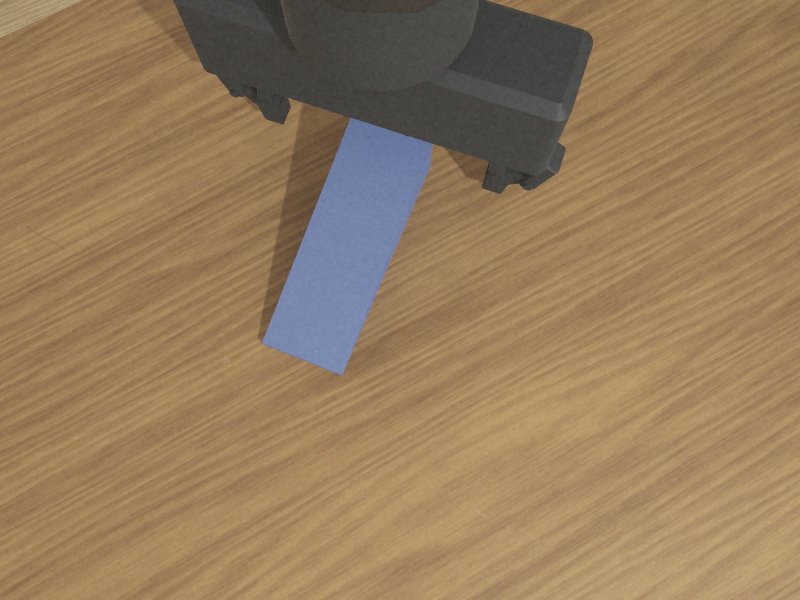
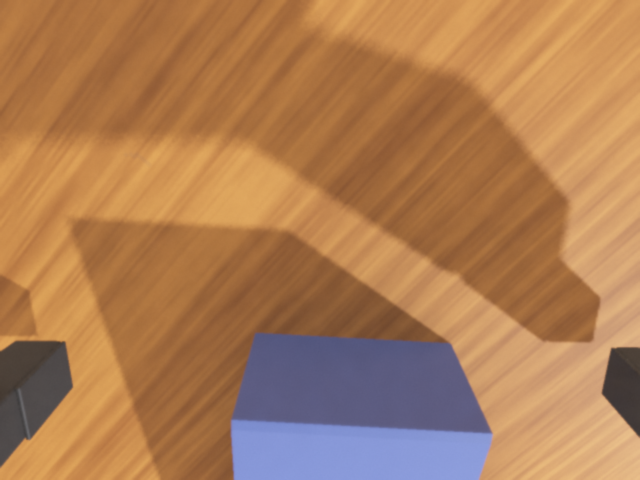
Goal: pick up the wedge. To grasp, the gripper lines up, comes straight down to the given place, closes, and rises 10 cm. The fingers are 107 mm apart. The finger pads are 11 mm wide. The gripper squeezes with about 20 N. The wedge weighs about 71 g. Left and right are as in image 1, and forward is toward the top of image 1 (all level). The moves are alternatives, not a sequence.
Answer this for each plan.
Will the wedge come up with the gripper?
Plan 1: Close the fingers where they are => Yes.
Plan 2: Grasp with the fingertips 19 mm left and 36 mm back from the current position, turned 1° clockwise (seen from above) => Yes.
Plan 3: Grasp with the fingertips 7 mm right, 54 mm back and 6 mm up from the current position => Yes.
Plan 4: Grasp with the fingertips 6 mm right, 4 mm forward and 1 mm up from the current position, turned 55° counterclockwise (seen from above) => No.
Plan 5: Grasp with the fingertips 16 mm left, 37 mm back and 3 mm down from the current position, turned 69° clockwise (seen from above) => No.
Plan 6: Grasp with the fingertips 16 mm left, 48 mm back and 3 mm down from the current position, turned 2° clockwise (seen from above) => Yes.
